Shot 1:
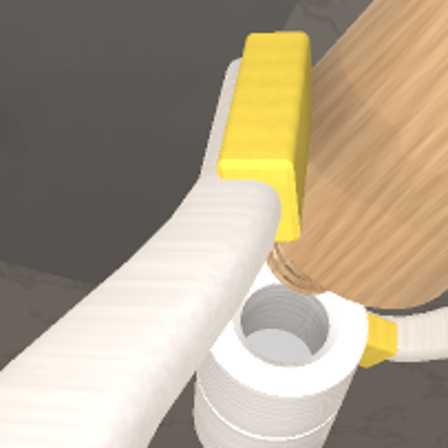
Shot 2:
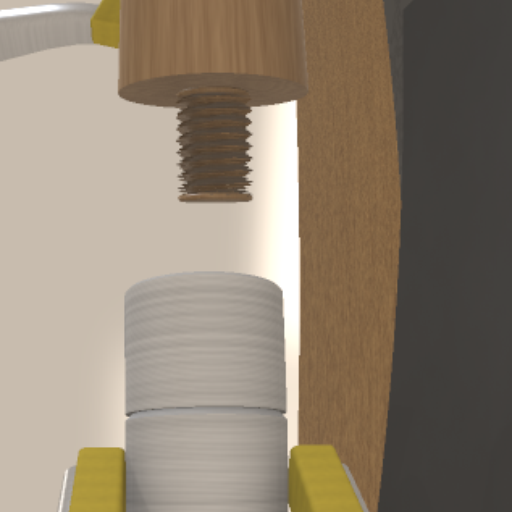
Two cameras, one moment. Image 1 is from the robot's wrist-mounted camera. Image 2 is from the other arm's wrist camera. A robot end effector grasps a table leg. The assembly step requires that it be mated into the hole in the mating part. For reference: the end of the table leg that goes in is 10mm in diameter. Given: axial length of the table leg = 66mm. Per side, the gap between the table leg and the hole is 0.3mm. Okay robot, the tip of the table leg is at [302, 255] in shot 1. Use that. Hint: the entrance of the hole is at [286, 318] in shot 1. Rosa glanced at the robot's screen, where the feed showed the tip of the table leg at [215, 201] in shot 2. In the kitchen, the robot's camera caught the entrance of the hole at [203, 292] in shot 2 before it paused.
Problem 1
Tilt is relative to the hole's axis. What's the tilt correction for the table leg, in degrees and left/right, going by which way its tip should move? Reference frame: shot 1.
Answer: 18.5° right

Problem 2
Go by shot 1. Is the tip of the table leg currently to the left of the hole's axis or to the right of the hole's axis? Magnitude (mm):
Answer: 0 mm

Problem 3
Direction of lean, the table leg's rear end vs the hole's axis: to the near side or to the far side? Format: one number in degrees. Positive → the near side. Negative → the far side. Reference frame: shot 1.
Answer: -2.8

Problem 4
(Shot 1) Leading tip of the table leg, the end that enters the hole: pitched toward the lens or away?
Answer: Toward the lens

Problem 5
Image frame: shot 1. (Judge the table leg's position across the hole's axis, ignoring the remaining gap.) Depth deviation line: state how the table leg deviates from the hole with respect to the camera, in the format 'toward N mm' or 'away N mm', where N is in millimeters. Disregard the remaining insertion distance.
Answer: away 2 mm

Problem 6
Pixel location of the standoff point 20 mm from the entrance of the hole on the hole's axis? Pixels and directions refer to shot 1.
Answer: [308, 233]

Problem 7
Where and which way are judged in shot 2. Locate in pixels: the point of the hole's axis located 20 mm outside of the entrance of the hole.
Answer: [199, 147]

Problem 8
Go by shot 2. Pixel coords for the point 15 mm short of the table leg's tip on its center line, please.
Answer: [213, 87]

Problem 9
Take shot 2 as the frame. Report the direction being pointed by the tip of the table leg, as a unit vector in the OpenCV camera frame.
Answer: [0.02, 0.97, 0.23]

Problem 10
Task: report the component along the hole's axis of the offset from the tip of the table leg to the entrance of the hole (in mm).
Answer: 12

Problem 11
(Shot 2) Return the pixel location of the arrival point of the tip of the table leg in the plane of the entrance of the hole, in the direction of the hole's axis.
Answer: [218, 291]

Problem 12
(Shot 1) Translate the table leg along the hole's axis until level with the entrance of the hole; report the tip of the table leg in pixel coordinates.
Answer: [289, 305]
